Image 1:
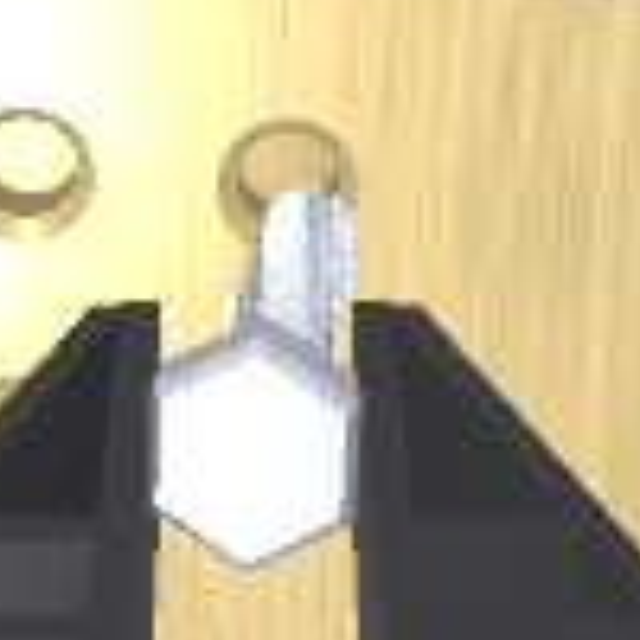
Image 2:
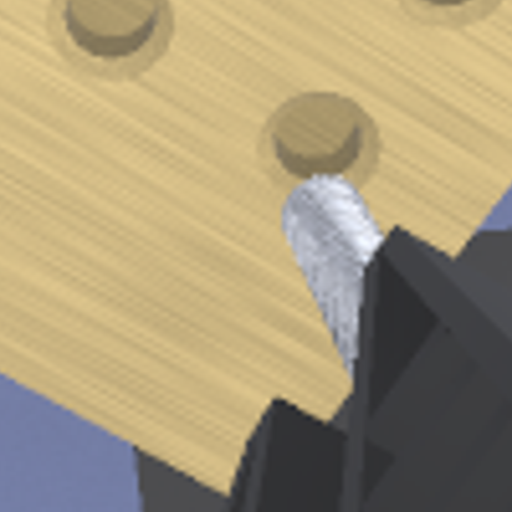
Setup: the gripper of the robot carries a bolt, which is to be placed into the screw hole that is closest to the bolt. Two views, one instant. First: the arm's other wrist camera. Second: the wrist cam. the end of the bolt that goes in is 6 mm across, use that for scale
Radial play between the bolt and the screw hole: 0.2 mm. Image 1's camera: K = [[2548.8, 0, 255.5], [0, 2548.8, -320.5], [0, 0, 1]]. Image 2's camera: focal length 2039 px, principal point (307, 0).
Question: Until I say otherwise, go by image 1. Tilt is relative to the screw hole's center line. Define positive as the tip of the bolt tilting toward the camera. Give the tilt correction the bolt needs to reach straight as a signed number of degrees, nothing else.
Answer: 7
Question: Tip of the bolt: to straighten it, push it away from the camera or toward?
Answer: Toward
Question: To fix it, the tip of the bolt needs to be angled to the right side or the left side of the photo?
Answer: It needs to be angled to the left side.
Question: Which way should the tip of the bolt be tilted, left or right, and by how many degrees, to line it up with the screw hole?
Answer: Left, 5 degrees
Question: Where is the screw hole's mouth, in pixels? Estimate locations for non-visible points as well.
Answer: (288, 188)
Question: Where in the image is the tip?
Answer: (308, 235)
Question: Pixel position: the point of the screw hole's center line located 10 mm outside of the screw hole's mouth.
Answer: (290, 252)
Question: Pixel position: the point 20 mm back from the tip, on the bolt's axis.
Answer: (281, 343)
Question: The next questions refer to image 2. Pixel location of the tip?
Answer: (322, 213)
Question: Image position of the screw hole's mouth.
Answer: (318, 148)
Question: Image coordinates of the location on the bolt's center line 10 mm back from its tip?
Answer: (355, 279)
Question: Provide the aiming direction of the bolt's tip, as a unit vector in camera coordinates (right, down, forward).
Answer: [-0.21, -0.33, 0.92]
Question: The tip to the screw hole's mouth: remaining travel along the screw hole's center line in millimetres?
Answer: 8.2 mm
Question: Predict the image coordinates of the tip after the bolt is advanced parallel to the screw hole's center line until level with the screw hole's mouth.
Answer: (314, 162)
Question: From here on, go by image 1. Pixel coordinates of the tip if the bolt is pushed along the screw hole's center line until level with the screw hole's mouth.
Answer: (306, 183)
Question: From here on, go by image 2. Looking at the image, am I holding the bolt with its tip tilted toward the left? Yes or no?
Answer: Yes
